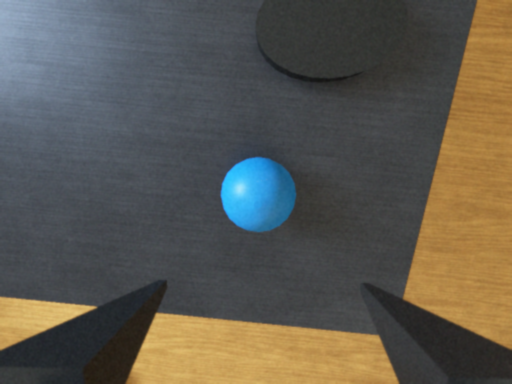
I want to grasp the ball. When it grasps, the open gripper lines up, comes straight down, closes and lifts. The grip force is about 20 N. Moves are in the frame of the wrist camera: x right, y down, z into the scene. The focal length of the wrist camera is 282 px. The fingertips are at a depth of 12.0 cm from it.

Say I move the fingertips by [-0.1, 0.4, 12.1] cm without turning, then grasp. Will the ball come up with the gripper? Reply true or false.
false

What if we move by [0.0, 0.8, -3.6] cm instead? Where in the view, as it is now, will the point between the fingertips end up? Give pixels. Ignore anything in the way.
[265, 352]

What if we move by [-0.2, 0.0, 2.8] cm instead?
[258, 266]
